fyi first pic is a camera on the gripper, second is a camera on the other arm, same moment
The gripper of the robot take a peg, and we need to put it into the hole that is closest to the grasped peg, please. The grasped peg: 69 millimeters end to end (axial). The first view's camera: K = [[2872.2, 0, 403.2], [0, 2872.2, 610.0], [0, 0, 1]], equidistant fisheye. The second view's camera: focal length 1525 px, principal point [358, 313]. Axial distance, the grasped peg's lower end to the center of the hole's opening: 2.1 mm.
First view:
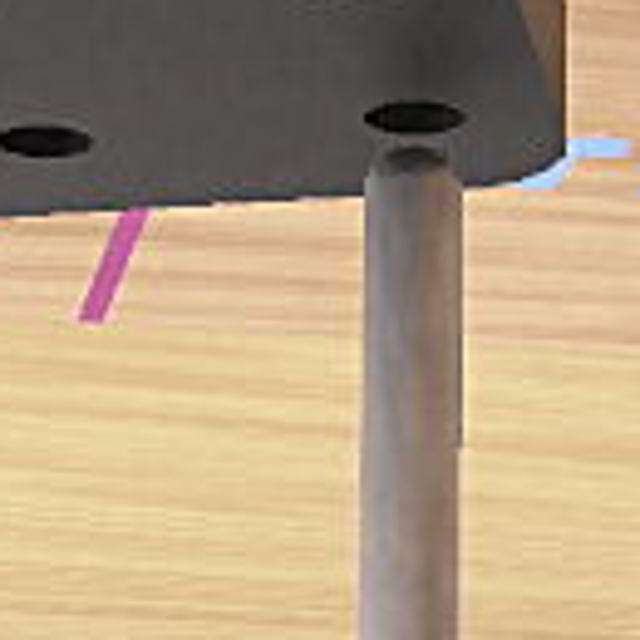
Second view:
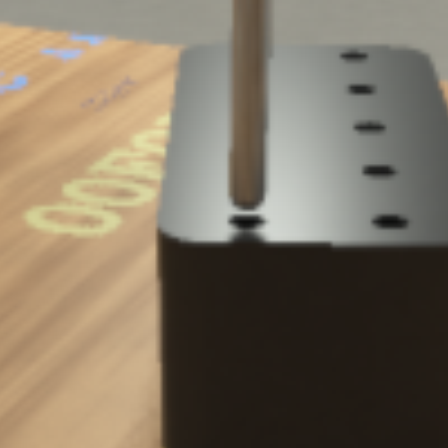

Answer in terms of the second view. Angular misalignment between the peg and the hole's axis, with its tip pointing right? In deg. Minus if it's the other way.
-1
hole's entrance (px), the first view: [414, 118]
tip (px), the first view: [414, 149]
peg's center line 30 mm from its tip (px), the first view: [408, 615]
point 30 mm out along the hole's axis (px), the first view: [415, 582]
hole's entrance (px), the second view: [246, 221]
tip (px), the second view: [246, 209]
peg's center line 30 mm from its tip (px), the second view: [251, 36]
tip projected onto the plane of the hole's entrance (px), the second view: [246, 221]
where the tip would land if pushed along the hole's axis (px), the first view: [414, 118]
